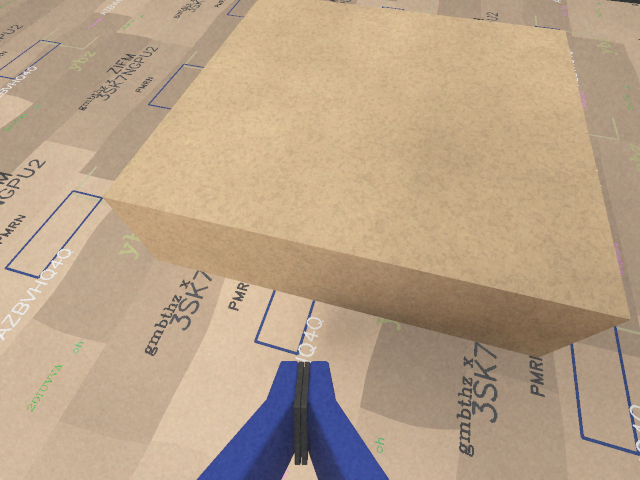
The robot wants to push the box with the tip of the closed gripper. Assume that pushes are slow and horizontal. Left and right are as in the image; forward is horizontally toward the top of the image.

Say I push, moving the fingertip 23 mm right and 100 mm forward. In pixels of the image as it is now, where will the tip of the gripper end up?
(352, 187)

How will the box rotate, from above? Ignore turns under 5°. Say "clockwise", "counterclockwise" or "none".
none
